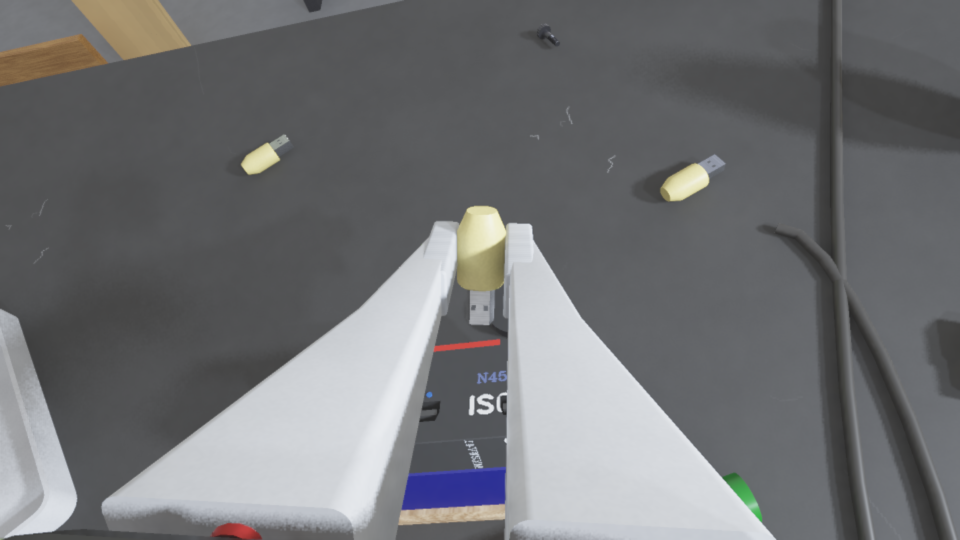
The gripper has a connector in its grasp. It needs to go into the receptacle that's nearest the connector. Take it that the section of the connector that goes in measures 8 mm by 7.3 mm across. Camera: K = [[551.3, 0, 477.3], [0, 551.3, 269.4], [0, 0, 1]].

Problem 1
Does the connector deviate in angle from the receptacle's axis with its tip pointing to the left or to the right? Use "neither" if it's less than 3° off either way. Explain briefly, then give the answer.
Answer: Tip at (480, 319)
30 mm back along its center line: (481, 222)
If it were straight, that would be at (458, 241)
The difference has a component of 28.0 px to the right
At about 3.78 px/mm, that's 28.0 / 3.78 = 7.4 mm
Its rear end leans asin(7.4 / 30) = 14° that way, so its tip points to the left
So: Left
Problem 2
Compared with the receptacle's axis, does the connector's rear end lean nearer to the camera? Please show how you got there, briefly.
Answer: If it were straight, the connector would be seen about 44° from end-on
It's seen about 60° from end-on
Its rear end leans 60 - 44 = 16° further from the camera, so its tip points nearer to the camera
So: No
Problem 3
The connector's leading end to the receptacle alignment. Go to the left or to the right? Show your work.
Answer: Tip at (480, 319), receptacle at (512, 404)
Gap along the axis ≈ 42.8 mm
Pushed straight in, it lands at (503, 402)
Its miss has a component of 7.7 px to the left
Scale that way ≈ 2.91 px/mm
Offset = 7.7 / 2.91 = 2.6 mm
So: Right
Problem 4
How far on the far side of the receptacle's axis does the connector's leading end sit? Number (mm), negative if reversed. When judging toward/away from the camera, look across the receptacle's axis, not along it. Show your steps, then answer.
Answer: Tip at (480, 319), receptacle at (512, 404)
Gap along the axis ≈ 42.8 mm
Pushed straight in, it lands at (503, 402)
Its miss has a component of 4.0 px further from the camera
Scale that way ≈ 2.45 px/mm
Offset = 4.0 / 2.45 = 1.6 mm
So: +1.6
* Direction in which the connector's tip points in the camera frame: [-0.01, 0.91, 0.42]
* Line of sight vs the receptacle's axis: 35°
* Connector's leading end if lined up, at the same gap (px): (489, 320)
